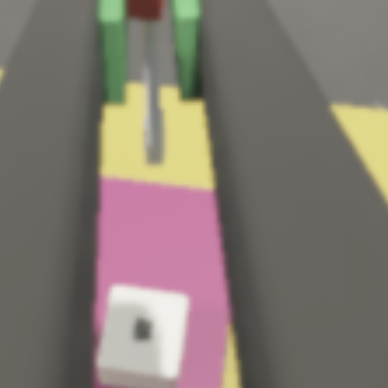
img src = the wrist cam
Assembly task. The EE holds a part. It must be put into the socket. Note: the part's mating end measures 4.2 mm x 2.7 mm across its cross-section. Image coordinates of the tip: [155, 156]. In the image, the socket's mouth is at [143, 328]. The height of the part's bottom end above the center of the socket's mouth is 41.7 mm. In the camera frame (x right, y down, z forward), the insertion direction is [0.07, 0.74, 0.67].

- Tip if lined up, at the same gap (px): [133, 181]
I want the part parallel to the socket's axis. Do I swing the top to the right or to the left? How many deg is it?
0 degrees
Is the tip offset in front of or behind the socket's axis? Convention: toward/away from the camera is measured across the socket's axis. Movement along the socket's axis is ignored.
Behind
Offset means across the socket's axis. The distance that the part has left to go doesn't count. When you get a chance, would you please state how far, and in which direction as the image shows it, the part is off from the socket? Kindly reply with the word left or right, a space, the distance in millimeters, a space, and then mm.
right 3 mm
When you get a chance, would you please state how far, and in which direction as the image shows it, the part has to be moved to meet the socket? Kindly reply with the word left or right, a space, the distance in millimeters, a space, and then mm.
left 3 mm
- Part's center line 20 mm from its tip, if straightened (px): [151, 62]
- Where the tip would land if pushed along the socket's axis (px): [162, 304]
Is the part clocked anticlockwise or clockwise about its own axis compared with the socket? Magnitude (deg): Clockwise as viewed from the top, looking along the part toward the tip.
Can't tell exactly from this view: somewhere between 25 degrees clockwise and 10 degrees anticlockwise. I'd look again from closer, or from another side.
